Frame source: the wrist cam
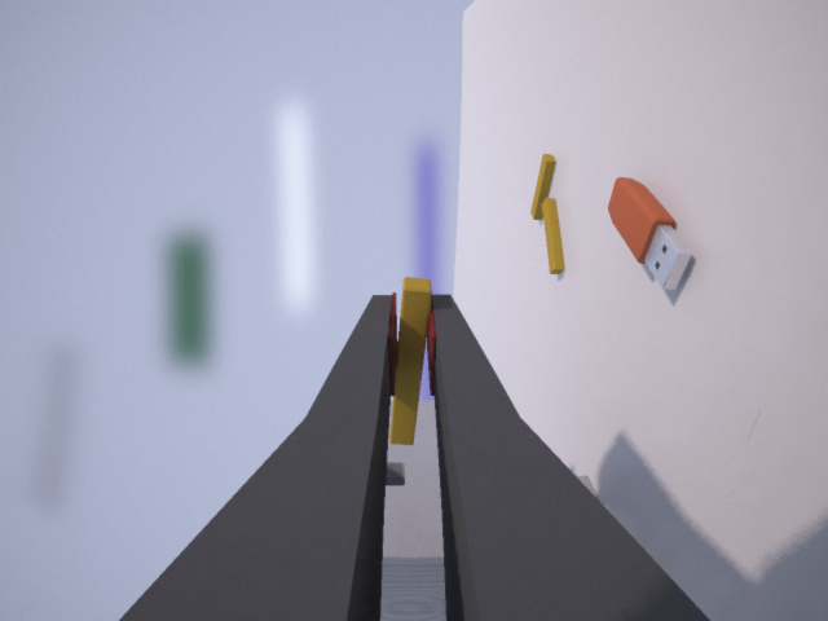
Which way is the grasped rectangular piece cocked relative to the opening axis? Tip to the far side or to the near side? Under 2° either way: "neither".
neither
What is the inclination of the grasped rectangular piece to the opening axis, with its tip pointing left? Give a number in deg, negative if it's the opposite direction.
6
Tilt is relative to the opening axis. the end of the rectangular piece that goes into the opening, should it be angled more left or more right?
right
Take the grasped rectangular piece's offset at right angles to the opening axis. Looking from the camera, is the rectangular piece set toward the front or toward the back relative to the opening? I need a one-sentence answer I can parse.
It is set toward the front.
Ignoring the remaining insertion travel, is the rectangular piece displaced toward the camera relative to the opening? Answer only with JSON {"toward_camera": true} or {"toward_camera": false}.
{"toward_camera": true}
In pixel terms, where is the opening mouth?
(392, 474)
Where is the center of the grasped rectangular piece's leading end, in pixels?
(401, 435)
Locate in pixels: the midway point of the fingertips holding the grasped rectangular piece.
(412, 319)
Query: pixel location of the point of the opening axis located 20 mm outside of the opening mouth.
(389, 411)
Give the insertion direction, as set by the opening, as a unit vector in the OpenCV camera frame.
[0.01, 0.92, 0.38]
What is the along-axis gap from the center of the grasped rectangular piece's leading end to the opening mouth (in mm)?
13.5
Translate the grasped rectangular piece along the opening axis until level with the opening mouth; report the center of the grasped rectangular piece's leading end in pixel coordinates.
(402, 476)
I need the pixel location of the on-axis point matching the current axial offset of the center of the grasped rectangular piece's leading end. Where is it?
(390, 433)
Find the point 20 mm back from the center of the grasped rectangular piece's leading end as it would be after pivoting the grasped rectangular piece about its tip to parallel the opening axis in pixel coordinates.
(400, 360)
